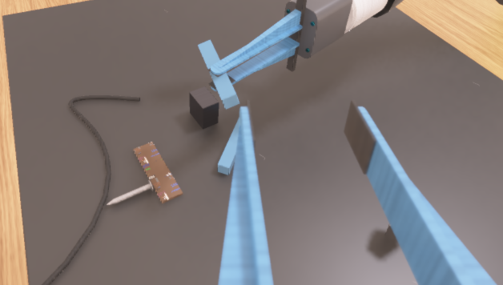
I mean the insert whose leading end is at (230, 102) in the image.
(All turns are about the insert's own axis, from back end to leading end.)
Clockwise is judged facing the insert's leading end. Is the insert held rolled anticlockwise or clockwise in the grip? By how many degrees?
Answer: Anticlockwise, 16°
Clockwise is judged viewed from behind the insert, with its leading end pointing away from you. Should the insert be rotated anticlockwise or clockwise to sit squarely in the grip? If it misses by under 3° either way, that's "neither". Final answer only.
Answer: Anticlockwise
